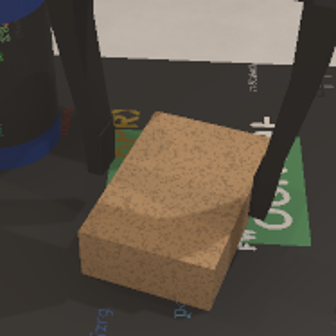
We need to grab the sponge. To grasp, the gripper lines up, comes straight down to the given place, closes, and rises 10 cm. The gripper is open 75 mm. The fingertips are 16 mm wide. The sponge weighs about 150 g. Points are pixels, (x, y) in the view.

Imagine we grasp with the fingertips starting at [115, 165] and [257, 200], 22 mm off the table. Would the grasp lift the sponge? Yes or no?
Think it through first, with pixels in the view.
Way in: clear.
The fingers overlap it by 6 mm from their tips.
Width at the pads: 65 mm
Once gripped, the pads press on it head-on.
Weight: about 150 g
Center of mass: [180, 203], 7 mm horizontally from the middle of where it's gripped
The pads can hold that.
Answer: Yes
